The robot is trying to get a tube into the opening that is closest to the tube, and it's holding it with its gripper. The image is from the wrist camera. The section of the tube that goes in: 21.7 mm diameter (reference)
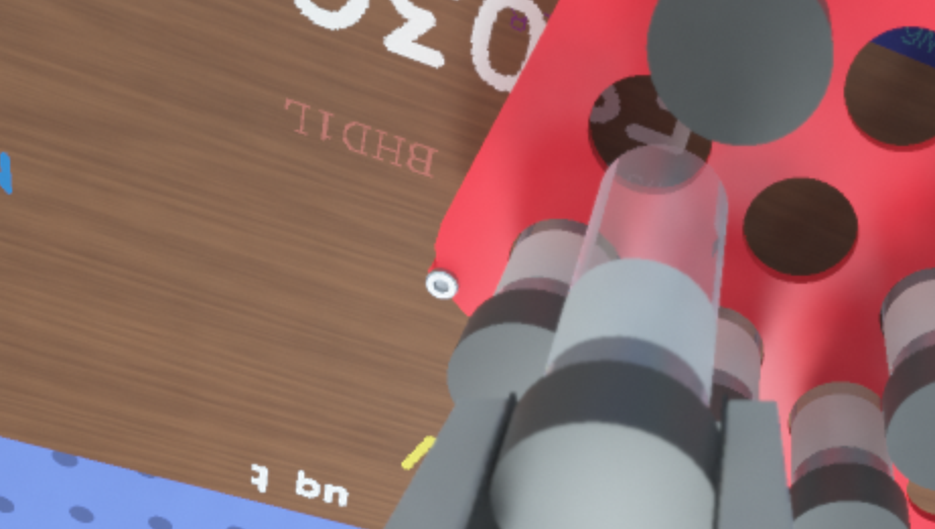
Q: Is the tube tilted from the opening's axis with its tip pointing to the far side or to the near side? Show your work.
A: If it were straight, the tube would be seen about 26° from end-on
It's seen about 28° from end-on
Its back end leans 28 - 26 = 2° to the far side, so its tip points to the near side
Answer: Near side
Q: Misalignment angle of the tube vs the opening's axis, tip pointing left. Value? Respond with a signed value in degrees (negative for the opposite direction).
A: 1
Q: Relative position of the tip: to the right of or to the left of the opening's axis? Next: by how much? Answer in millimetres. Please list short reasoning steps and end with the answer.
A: Tip at [664, 202], opening at [650, 136]
Gap along the axis ≈ 23.6 mm
Pushed straight in, it lands at [676, 147]
Its miss has a component of 28.1 px right
Scale that way ≈ 5.49 px/mm
Offset = 28.1 / 5.49 = 5.1 mm
Answer: Right, 5.1 mm
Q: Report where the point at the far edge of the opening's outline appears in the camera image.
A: [636, 192]
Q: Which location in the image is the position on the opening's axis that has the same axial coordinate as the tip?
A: [635, 190]
